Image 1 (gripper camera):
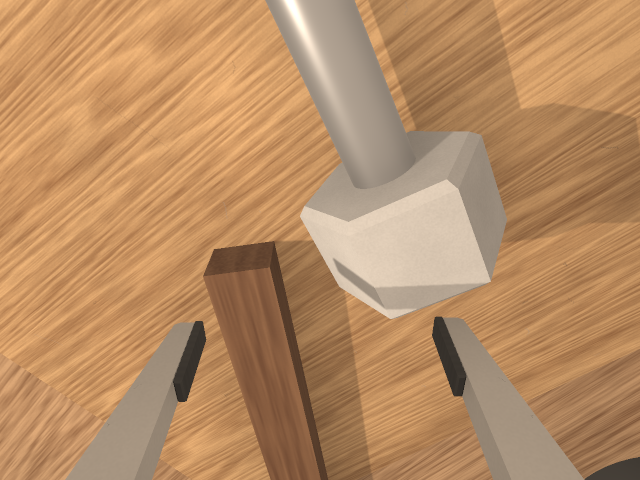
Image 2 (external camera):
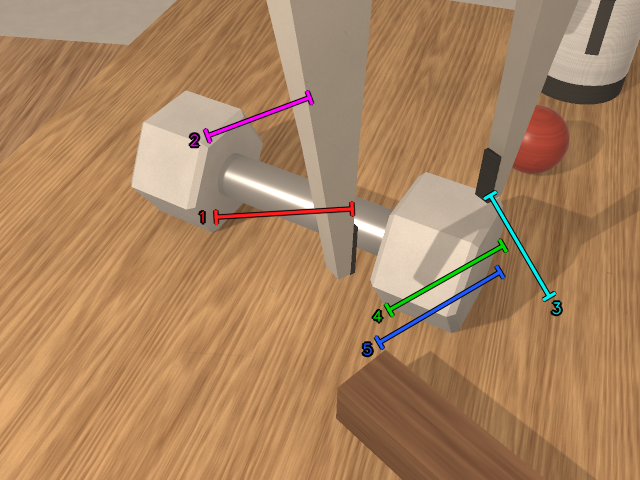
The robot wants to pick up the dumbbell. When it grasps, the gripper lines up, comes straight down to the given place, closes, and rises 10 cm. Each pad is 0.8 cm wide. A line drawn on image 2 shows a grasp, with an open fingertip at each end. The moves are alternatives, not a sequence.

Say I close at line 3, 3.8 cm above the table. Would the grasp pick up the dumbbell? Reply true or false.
false

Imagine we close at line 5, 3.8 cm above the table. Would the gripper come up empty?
Yes
